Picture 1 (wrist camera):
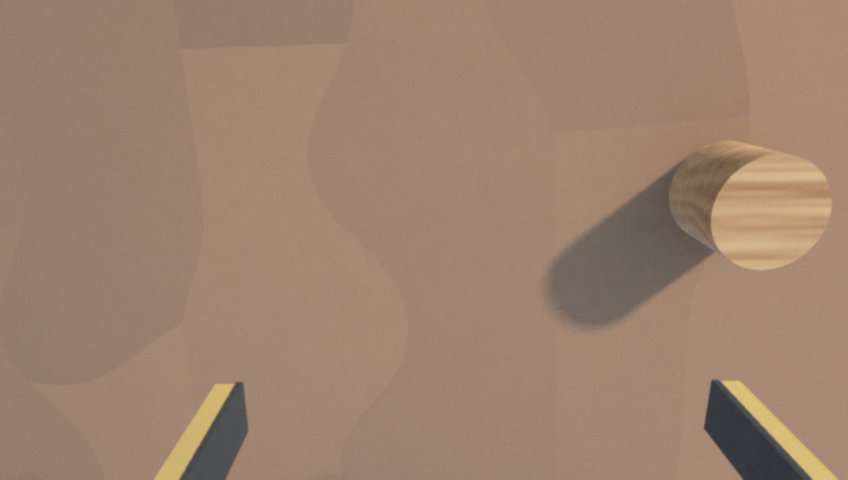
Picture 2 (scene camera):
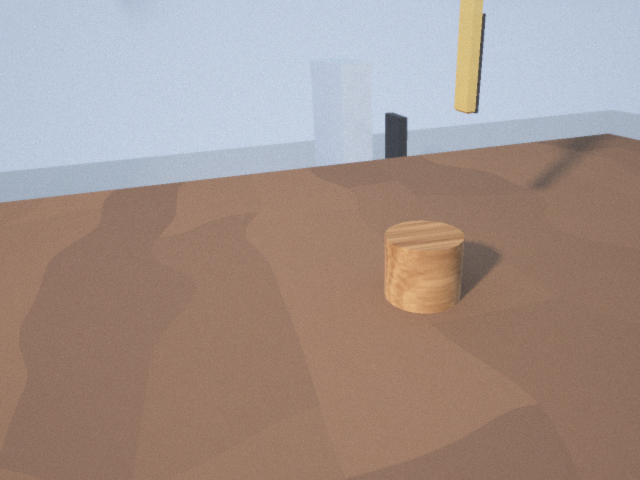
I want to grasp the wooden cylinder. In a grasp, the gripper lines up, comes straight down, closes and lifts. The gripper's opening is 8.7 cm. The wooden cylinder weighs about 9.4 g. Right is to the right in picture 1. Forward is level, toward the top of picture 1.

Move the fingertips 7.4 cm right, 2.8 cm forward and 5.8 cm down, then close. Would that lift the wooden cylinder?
Yes.
